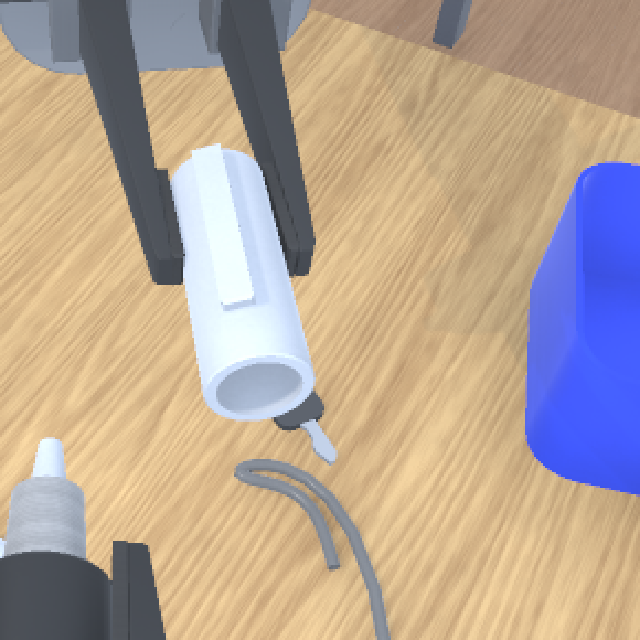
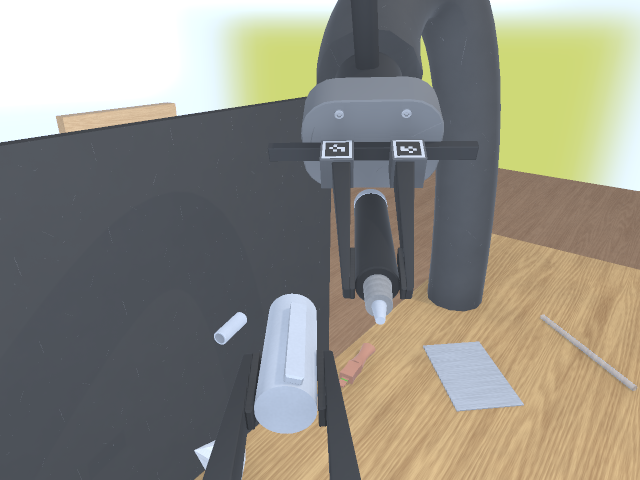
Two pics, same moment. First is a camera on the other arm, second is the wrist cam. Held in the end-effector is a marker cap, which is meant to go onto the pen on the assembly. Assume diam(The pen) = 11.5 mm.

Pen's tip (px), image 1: (50, 444)
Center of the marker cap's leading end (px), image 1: (259, 389)
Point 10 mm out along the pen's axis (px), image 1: (53, 391)
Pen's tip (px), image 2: (380, 320)
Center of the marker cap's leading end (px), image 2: (292, 313)
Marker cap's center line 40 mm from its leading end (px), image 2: (286, 398)
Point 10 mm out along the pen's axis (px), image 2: (381, 338)
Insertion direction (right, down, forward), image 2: [0.06, -0.46, 0.89]
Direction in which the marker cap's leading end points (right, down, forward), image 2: [-0.01, -0.42, 0.91]
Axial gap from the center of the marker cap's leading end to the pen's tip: 5.2 mm
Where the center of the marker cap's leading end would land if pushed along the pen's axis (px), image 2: (294, 304)
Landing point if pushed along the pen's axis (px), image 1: (263, 418)
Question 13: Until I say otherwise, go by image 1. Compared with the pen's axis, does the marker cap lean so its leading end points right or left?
Right
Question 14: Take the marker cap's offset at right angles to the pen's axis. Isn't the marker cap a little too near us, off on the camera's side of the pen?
Yes
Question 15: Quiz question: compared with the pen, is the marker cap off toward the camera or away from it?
Toward it
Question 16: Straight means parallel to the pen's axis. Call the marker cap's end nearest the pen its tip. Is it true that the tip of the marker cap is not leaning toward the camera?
Yes
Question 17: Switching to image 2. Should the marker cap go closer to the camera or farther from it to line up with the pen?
Farther
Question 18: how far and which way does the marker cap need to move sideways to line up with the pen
30.8 mm right
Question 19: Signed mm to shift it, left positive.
-30.8 mm
